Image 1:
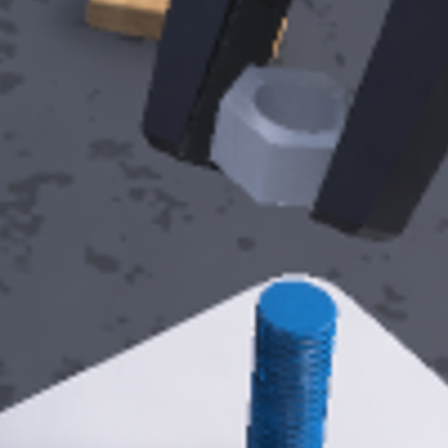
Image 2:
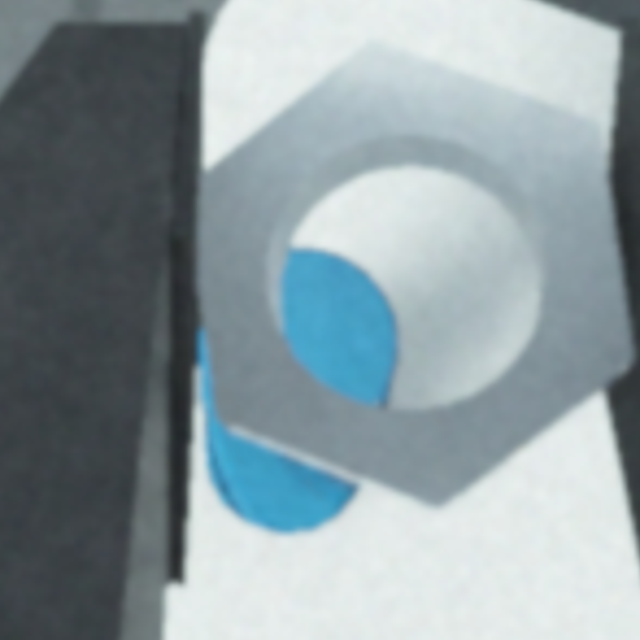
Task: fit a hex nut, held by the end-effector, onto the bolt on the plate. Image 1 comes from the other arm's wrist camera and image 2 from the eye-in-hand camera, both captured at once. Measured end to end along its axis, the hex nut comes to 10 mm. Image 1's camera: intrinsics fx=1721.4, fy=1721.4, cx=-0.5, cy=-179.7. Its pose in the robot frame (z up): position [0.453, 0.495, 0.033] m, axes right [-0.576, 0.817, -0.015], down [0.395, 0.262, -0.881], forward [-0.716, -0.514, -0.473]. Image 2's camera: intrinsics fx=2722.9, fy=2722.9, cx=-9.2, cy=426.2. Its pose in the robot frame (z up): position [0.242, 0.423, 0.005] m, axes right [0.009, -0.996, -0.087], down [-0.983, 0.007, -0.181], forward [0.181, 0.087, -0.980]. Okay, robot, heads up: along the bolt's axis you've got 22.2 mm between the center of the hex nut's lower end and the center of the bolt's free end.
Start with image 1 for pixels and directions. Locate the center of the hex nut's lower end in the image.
(284, 165)
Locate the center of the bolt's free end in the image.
(297, 305)
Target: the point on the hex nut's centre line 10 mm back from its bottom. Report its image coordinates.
(298, 107)
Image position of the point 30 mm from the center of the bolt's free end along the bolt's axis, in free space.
(311, 144)
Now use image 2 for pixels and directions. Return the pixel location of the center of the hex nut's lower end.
(408, 295)
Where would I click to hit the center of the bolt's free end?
(299, 340)
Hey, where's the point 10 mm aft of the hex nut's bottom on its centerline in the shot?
(406, 272)
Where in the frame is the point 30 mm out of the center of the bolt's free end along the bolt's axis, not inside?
(314, 205)
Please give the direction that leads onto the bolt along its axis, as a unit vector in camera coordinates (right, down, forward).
[0.09, 0.18, 0.98]
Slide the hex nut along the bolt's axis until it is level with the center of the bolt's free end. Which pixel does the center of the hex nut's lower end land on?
(384, 382)
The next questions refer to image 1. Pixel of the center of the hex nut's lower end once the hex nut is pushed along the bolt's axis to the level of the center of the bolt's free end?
(275, 282)
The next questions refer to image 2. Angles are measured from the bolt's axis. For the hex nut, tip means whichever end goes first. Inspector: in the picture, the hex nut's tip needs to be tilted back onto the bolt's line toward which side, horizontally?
Left
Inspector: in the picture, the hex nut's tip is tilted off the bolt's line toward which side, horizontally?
Right
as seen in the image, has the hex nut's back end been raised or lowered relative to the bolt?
it's been lowered.
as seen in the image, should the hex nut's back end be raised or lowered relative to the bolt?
it should be raised.
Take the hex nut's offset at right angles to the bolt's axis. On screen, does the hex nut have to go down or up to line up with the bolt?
Up
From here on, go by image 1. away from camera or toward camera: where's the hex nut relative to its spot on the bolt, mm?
away from camera, 4.3 mm
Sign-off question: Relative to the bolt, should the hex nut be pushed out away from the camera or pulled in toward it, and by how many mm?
In toward the camera, 4.3 mm
